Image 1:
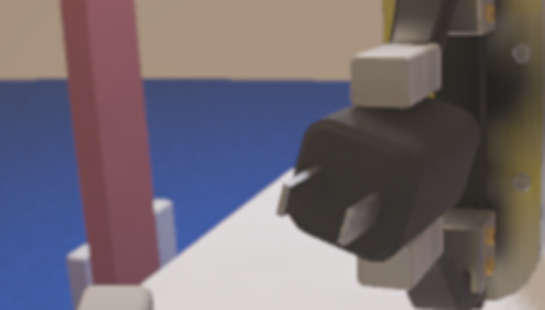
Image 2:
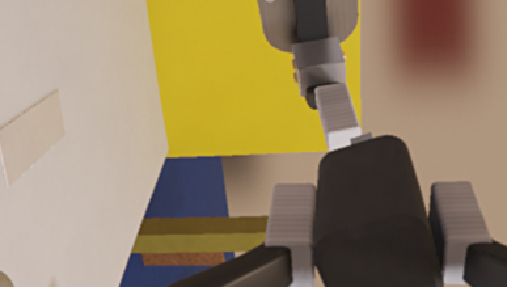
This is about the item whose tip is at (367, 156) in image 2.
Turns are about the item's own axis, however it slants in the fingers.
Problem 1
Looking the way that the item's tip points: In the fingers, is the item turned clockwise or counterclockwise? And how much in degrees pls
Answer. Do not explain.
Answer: counterclockwise, 17.8°

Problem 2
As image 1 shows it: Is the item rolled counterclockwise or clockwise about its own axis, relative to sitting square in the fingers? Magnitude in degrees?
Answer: clockwise, 17.8°

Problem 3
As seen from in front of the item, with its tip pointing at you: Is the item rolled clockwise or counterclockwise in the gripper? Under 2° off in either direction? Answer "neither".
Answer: clockwise
